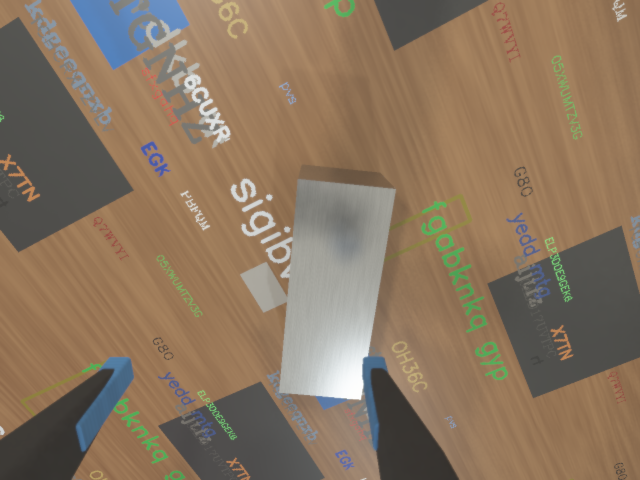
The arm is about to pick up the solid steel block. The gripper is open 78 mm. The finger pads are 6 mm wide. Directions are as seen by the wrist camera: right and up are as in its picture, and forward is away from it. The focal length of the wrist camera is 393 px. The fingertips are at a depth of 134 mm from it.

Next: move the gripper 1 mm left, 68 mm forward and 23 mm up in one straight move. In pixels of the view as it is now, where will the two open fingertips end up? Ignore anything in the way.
(195, 279) and (346, 279)

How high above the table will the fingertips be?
29 mm

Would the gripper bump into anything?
Yes.

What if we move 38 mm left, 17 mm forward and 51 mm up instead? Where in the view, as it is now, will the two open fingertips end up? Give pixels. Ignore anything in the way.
(54, 221) and (258, 221)

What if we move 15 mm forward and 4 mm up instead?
(151, 344) and (357, 344)

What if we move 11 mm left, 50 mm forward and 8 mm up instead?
(161, 316) and (327, 316)
